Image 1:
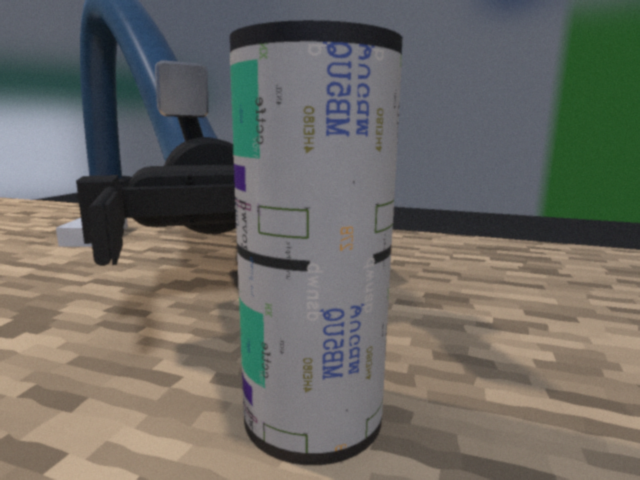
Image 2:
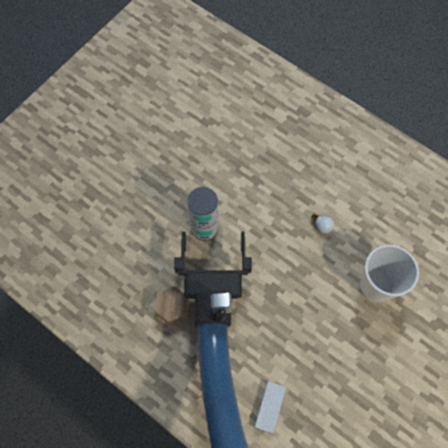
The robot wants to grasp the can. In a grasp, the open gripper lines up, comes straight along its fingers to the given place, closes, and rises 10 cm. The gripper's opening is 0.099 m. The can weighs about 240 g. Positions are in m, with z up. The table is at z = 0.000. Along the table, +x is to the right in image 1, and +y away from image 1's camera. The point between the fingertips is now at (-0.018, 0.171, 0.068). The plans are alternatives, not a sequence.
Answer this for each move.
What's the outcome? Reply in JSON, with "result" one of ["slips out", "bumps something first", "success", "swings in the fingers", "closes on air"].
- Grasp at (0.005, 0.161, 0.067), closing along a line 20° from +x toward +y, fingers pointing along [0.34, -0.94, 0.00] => {"result": "slips out"}
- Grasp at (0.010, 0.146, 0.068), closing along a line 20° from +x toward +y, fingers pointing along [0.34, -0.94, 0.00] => {"result": "success"}
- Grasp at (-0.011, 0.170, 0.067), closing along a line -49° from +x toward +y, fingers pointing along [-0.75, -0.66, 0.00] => {"result": "bumps something first"}
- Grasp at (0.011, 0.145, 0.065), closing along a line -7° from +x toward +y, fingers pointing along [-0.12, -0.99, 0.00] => {"result": "bumps something first"}
